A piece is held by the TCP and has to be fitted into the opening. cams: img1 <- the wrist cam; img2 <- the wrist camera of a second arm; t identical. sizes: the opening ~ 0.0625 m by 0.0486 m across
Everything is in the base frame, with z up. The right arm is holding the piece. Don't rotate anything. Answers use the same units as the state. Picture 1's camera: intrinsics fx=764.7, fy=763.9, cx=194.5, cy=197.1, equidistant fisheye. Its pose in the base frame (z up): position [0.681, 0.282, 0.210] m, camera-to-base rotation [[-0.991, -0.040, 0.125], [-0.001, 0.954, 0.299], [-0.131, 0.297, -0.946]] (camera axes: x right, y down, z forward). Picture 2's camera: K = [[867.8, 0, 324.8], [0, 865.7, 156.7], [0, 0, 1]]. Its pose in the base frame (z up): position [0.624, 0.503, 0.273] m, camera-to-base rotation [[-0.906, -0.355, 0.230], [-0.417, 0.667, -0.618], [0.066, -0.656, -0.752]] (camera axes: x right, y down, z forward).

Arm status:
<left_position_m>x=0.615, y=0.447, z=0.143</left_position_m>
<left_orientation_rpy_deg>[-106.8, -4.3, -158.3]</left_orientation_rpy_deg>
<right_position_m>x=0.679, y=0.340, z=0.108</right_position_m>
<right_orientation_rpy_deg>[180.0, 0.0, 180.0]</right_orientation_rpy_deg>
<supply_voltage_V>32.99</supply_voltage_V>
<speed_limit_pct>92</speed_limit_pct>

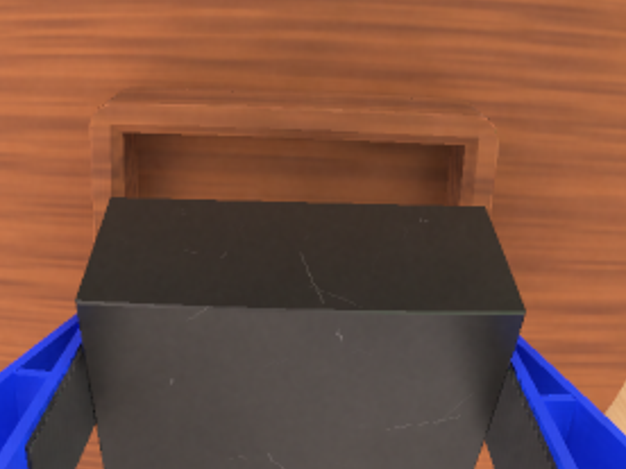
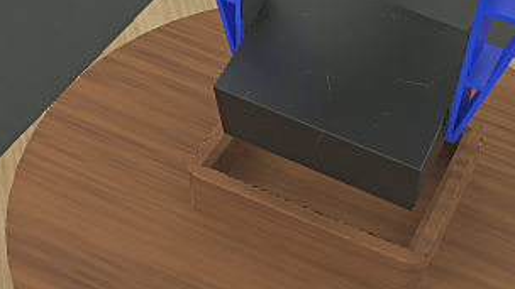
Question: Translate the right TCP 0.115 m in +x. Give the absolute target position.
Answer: x=0.794, y=0.340, z=0.108
